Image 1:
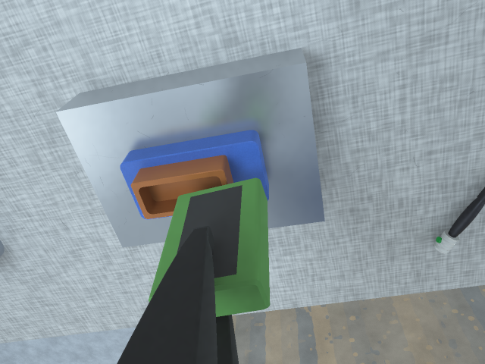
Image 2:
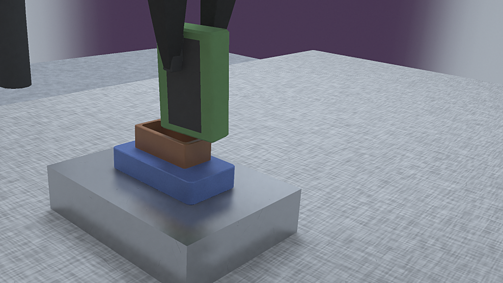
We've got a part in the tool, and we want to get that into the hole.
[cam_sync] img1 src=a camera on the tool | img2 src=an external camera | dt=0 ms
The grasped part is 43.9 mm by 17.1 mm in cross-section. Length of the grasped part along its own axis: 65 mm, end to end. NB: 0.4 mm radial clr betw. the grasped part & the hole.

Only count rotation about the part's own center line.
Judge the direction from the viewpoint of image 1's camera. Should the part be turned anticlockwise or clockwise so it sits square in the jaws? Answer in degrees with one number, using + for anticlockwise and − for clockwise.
-5
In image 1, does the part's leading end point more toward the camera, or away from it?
away
